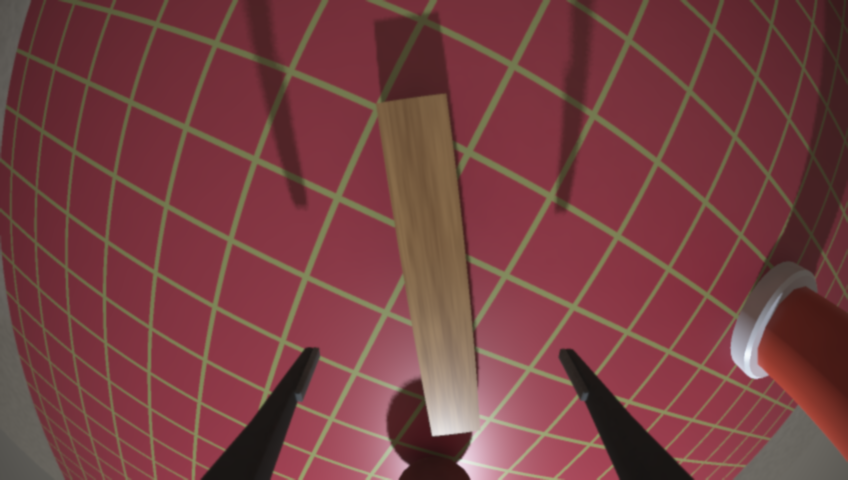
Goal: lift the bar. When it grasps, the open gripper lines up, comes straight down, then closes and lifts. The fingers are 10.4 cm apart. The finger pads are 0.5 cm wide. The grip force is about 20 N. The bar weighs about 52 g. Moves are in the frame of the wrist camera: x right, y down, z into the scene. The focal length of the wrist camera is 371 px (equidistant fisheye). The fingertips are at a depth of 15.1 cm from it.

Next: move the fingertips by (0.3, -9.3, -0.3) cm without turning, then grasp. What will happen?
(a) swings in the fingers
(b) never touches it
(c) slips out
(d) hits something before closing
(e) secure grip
e

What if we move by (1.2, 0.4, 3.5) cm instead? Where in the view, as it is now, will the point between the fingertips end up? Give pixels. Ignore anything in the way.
(461, 341)

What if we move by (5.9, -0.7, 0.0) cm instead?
(574, 334)
